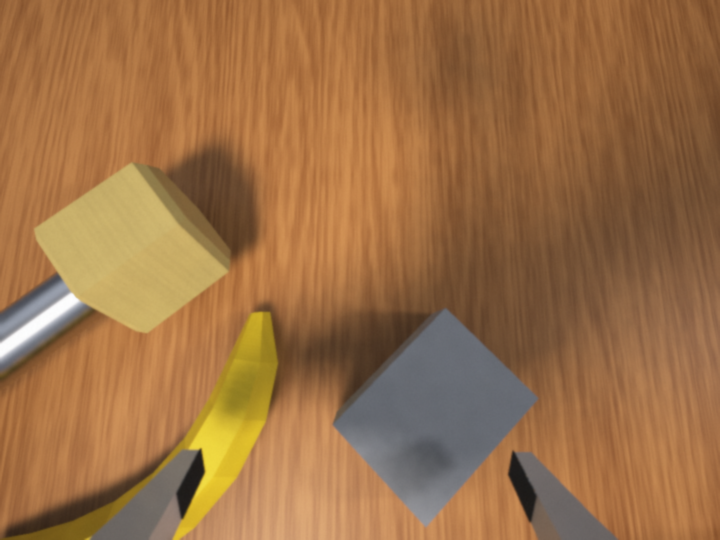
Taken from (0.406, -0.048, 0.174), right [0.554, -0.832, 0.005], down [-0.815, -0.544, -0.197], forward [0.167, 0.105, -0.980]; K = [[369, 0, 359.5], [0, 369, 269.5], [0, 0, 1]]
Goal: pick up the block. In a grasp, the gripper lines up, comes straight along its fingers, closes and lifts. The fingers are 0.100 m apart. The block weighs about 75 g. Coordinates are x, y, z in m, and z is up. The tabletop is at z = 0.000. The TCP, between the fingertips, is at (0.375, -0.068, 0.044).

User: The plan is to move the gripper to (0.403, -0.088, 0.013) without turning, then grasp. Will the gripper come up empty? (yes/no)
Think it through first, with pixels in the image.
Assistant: Open fingertips: (314, 405) and (554, 407)
Their height above the table: 0.013 m
Way in: clear.
The fingers overlap it by 0.020 m from their tips.
Width at the pads: 0.076 m
Once gripped, the pads press on it about 15° from head-on.
Weight: about 75 g
Center of mass: (429, 405)
The pads can hold that.
Answer: no

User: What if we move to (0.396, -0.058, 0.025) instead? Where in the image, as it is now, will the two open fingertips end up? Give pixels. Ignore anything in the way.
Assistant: (235, 379) and (493, 382)

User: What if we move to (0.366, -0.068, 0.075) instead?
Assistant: (128, 532) and (545, 535)

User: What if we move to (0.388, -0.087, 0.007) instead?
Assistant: (294, 431) and (529, 433)

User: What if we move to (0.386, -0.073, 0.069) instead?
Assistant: (205, 460) and (583, 464)
